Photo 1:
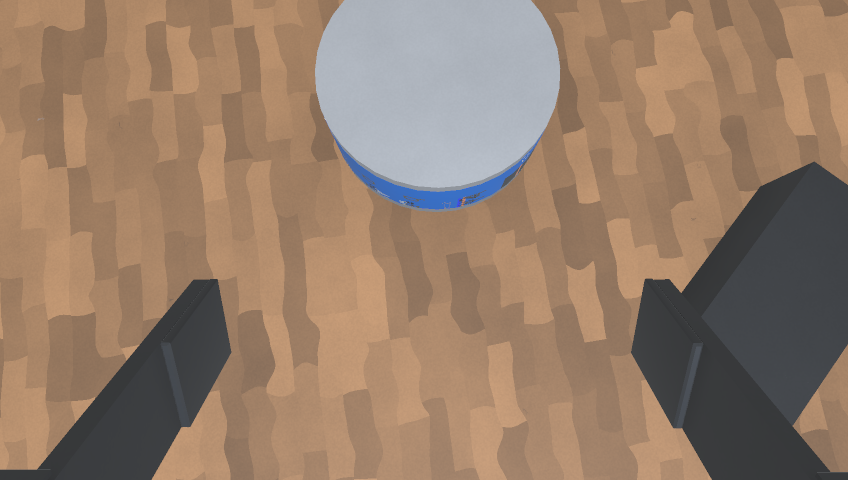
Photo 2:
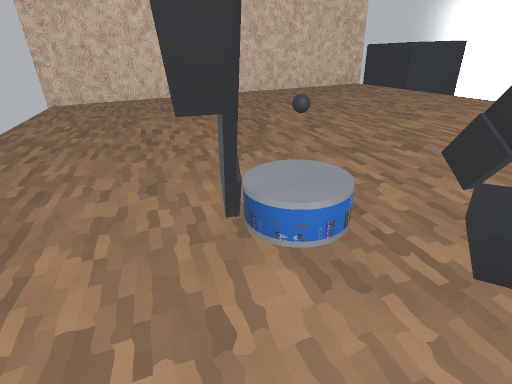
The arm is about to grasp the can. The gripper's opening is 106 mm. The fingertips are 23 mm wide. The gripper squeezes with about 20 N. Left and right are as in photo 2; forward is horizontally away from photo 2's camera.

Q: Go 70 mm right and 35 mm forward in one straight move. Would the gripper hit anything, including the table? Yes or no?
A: No
